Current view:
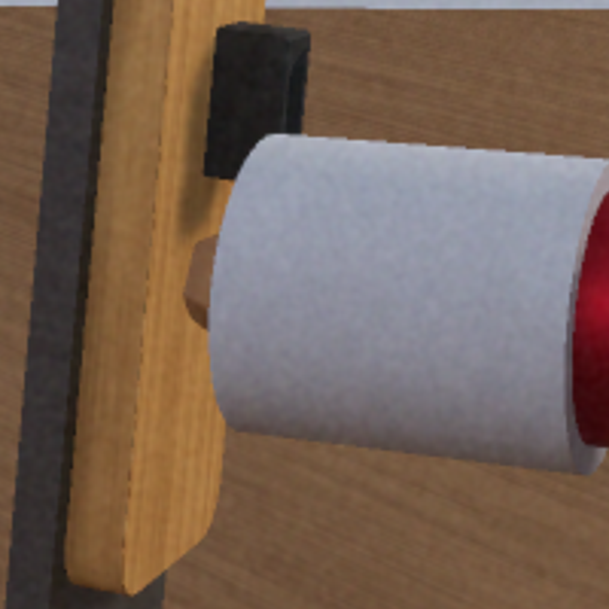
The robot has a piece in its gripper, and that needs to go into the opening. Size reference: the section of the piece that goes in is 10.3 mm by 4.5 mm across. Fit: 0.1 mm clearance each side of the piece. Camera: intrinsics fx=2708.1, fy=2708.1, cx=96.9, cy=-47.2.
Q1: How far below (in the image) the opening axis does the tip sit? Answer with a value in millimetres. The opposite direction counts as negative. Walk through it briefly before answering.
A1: Tip at (194, 275), opening at (294, 108)
Gap along the axis ≈ 0.3 mm
Pushed straight in, it lands at (190, 274)
Its miss has a component of 179.5 px down in the image
Scale that way ≈ 11.66 px/mm
Offset = 179.5 / 11.66 = 15.4 mm
So: 15.4

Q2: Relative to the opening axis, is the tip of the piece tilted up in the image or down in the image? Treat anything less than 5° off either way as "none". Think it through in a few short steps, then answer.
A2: Tip at (194, 275)
30 mm back along its center line: (554, 311)
If it were straight, that would be at (559, 334)
The difference has a component of 23.1 px up in the image
At about 12.99 px/mm, that's 23.1 / 12.99 = 1.8 mm
Its tail end leans asin(1.8 / 30) = 3° that way, so its tip points down in the image
So: none

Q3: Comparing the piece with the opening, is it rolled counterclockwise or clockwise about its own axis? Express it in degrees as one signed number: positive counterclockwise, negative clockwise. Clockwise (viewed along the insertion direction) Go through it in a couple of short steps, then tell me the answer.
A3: Across its tip, its midline runs from (186, 312) to (202, 238)
Matched to the opening, that would run from (193, 314) to (195, 236)
So it's rolled about 31° clockwise
So: -31

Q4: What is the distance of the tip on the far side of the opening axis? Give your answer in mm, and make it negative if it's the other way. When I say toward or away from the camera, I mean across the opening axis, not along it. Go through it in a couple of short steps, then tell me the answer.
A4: Tip at (194, 275), opening at (294, 108)
Gap along the axis ≈ 0.3 mm
Pushed straight in, it lands at (190, 274)
Its miss has a component of 78.3 px towards the camera
Scale that way ≈ 3.24 px/mm
Offset = 78.3 / 3.24 = 24.2 mm
So: -24.2

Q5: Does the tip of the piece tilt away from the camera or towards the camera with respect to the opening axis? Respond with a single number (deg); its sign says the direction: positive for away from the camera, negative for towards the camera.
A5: 5

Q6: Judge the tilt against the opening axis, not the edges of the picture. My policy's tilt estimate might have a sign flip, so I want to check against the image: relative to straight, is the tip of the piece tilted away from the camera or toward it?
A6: The tip is tilted away from the camera.
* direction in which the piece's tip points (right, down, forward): [-0.91, -0.04, 0.42]
